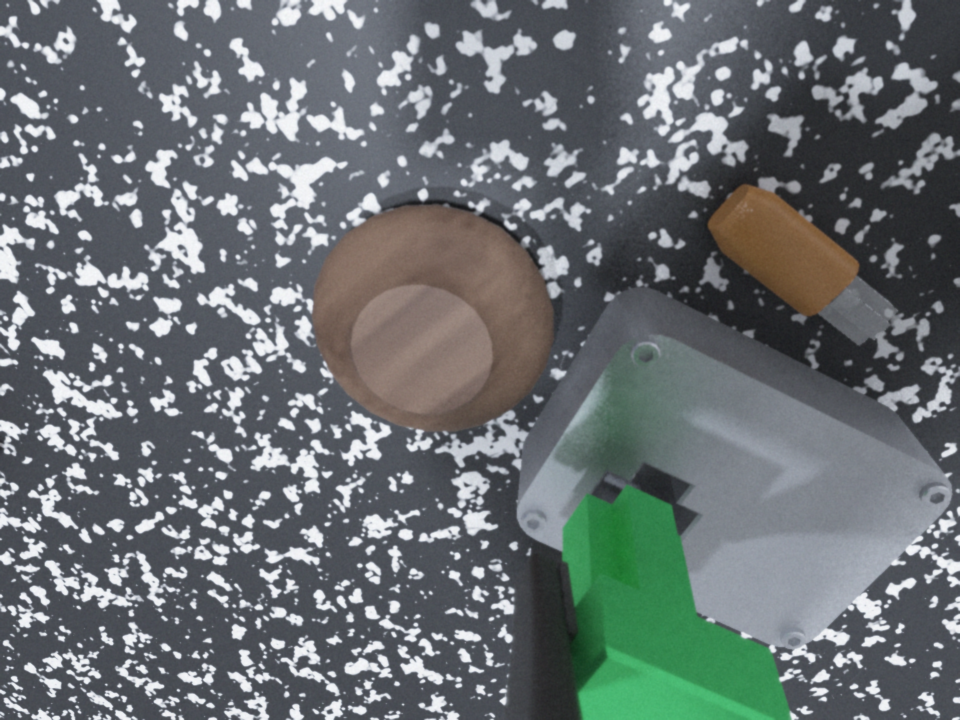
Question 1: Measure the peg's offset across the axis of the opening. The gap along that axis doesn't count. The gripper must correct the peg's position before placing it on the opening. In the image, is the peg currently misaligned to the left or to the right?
To the left
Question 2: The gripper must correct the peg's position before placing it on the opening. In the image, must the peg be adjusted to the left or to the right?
To the right
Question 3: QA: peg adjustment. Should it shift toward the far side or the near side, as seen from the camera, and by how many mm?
Far side, 5.8 mm
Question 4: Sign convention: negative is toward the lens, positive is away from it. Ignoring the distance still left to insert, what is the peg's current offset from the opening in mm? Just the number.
-5.8
